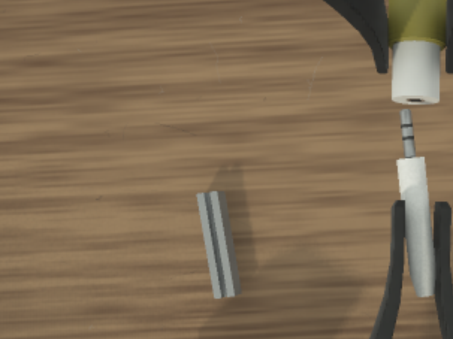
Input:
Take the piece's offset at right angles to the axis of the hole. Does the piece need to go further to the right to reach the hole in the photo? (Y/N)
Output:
Y

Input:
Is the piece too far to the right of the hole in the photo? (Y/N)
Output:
N

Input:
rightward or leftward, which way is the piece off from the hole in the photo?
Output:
leftward

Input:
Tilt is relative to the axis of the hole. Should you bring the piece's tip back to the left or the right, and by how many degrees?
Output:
The right, 8°

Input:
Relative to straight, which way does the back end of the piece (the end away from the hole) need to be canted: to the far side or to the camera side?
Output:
Camera side

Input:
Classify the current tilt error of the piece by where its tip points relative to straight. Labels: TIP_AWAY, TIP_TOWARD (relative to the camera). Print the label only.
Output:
TIP_TOWARD
